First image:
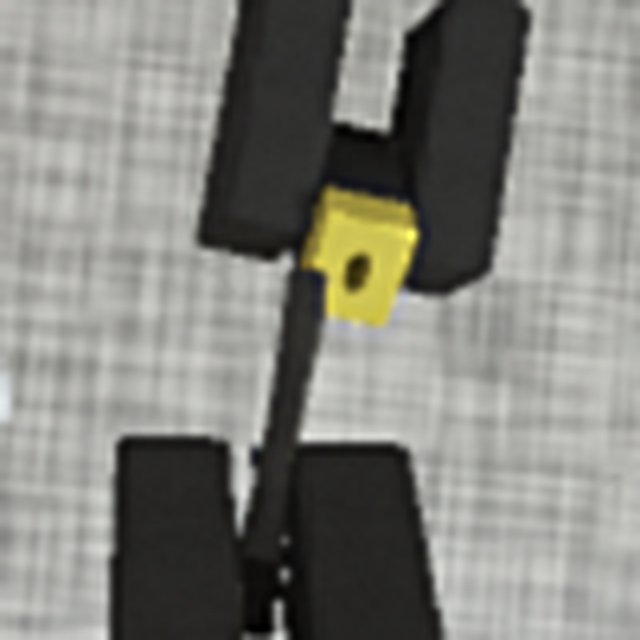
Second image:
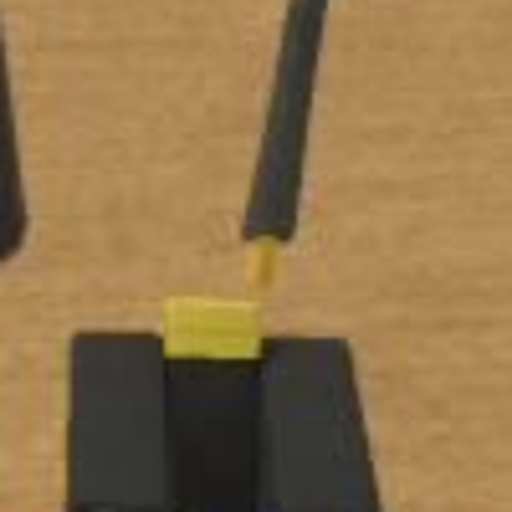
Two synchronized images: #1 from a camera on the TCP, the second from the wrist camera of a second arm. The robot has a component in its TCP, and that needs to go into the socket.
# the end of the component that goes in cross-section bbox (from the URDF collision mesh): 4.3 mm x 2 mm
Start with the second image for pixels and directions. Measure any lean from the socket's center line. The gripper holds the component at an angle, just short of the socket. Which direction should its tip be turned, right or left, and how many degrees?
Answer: Right, 8.7 degrees

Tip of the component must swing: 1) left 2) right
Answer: 2

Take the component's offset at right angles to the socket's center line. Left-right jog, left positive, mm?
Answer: 5.1 mm
